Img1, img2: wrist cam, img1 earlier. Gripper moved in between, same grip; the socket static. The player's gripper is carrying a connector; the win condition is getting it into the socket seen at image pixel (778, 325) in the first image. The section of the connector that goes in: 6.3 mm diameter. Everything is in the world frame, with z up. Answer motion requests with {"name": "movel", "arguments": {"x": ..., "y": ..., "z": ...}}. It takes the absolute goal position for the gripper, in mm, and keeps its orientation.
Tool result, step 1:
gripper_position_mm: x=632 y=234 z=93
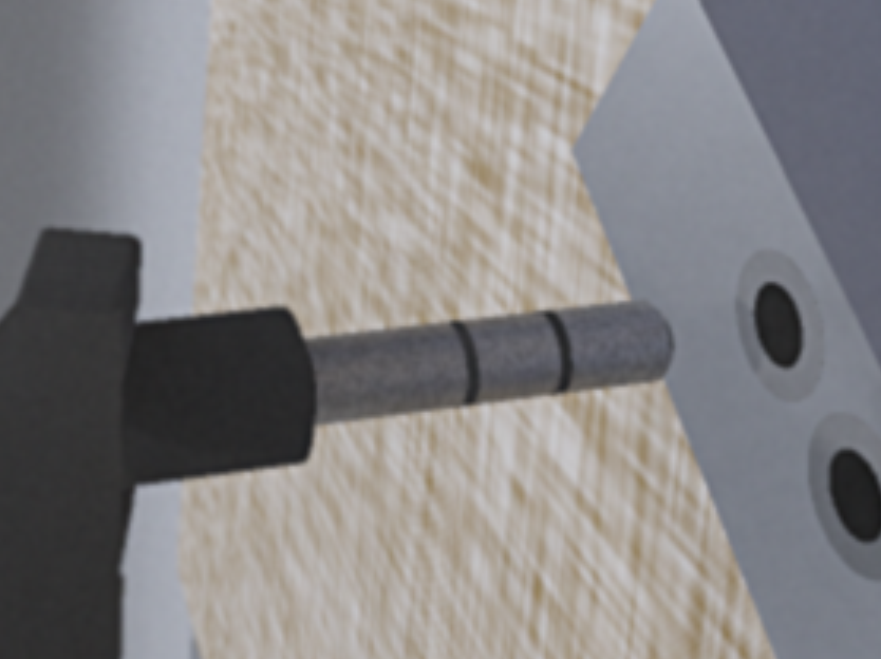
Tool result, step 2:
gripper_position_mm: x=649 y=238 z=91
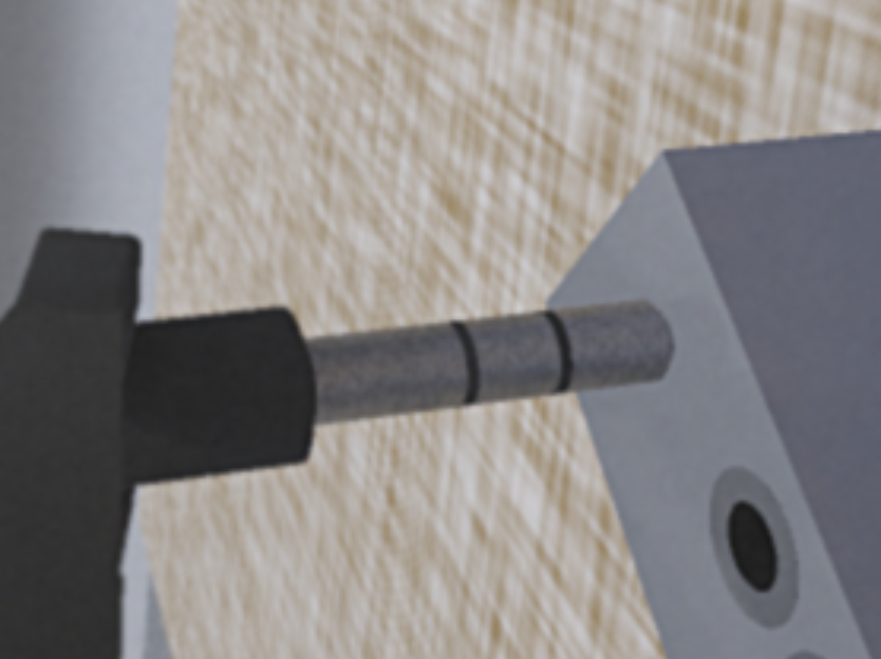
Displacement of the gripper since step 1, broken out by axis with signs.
x=17 y=4 z=-2

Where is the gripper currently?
x=649 y=238 z=91

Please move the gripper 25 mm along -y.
{"name": "movel", "arguments": {"x": 649, "y": 213, "z": 91}}
